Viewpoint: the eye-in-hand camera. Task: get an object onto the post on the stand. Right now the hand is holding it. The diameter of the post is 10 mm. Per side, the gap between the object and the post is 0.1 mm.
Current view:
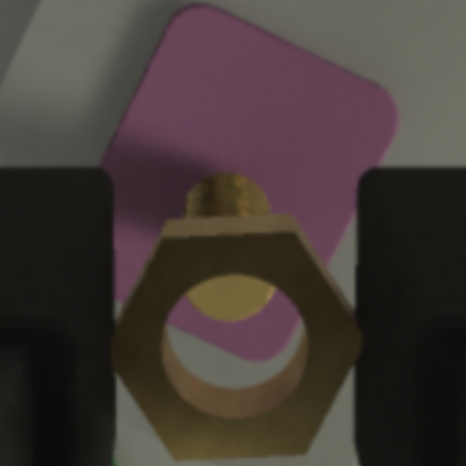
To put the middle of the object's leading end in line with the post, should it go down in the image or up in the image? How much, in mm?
down, 8.1 mm
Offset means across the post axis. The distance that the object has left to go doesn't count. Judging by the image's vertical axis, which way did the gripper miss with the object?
Up
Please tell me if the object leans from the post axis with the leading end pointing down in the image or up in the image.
down
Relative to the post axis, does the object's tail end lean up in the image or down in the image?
up
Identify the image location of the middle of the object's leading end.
x=234, y=321
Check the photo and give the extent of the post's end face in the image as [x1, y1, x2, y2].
[180, 228, 276, 321]
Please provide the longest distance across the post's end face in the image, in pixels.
97 px
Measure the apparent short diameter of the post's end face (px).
93 px
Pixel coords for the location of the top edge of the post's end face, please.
x=228, y=228
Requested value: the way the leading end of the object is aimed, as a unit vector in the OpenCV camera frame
[0.02, -0.10, 0.99]
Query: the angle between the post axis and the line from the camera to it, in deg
16 deg
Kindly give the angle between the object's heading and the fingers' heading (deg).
5 deg
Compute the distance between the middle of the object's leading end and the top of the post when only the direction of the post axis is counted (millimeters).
41.6 mm
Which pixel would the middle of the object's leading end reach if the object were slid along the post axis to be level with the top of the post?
x=229, y=195
